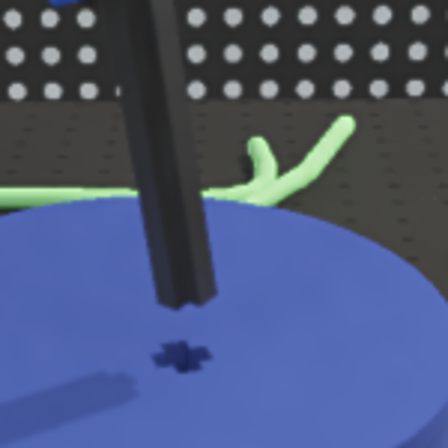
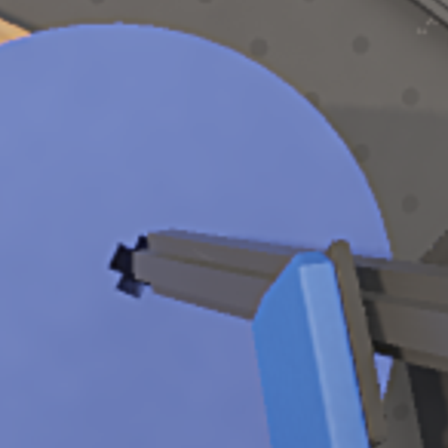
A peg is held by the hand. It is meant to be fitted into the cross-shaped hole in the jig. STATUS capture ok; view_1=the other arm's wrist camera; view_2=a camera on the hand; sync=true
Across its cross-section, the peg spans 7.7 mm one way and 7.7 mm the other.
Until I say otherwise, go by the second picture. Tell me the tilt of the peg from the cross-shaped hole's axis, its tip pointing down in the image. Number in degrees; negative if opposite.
-4
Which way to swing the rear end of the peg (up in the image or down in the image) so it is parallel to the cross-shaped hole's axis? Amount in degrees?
4° up
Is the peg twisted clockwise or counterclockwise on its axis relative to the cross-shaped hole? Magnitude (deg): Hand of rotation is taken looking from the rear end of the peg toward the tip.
31° counterclockwise
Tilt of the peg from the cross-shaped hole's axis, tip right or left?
Left
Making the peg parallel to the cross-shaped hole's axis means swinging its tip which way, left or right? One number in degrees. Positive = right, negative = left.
+10
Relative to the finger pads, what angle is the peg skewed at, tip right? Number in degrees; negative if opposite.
-9
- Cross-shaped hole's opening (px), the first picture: [181, 356]
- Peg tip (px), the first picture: [186, 293]
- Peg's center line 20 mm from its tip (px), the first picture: [164, 157]
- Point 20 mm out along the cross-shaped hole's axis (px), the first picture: [186, 222]
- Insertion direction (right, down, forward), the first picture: [0.00, 0.82, 0.57]
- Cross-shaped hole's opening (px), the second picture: [140, 266]
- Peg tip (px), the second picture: [162, 260]
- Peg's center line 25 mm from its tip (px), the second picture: [254, 280]
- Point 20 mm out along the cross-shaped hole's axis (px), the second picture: [176, 273]
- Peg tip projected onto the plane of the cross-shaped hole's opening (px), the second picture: [144, 258]
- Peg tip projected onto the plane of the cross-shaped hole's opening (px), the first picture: [184, 361]
